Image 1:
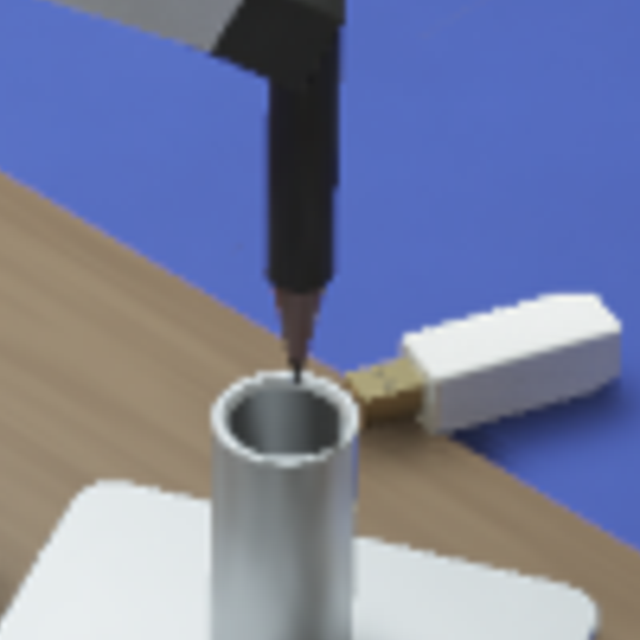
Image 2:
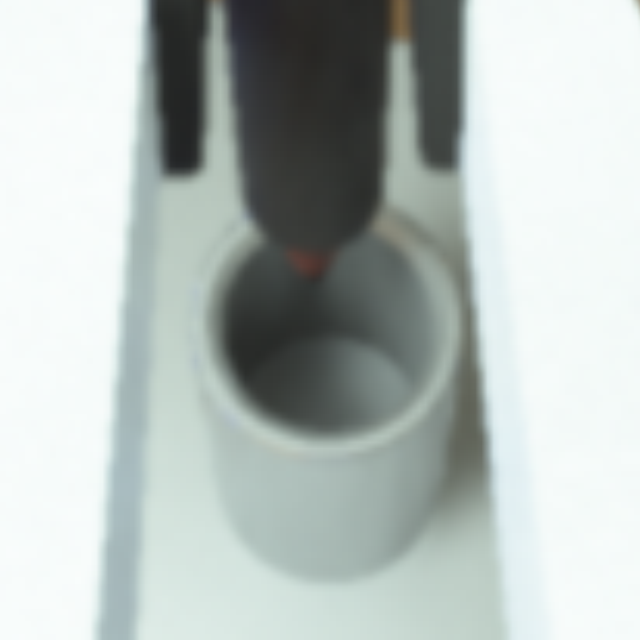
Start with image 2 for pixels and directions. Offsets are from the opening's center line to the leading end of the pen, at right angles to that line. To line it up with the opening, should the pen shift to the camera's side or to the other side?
the camera's side
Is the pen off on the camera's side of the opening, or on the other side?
the other side
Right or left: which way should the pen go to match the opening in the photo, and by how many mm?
Right, 0.9 mm
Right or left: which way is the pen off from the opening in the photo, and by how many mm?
Left, 0.9 mm
